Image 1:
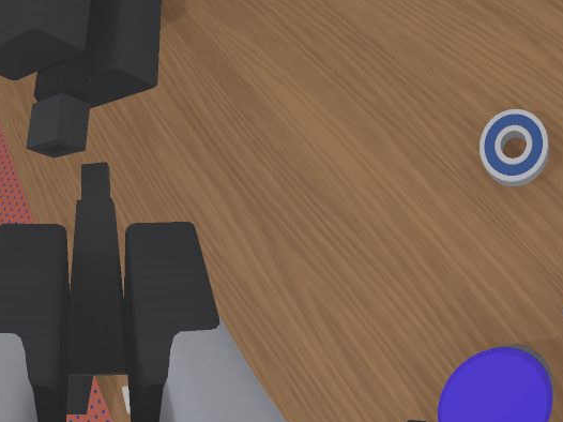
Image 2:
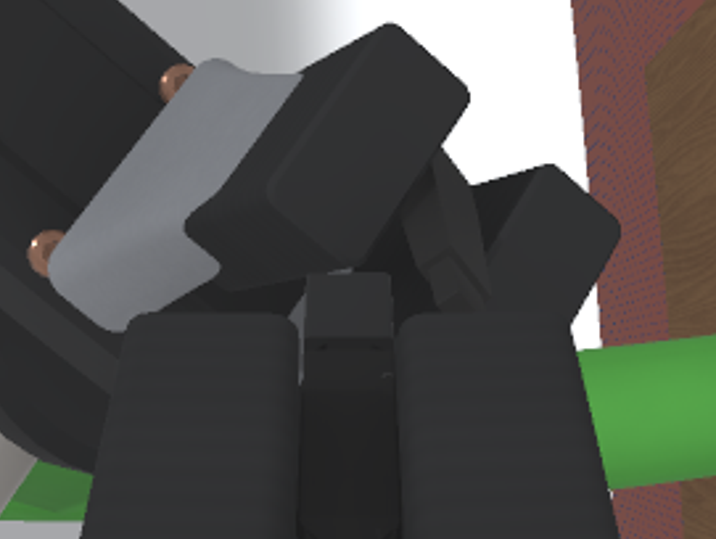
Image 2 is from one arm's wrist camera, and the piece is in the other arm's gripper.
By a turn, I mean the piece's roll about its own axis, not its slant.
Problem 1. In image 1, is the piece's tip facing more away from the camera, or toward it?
away
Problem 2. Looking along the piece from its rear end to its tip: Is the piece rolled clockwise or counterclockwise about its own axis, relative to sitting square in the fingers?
counterclockwise
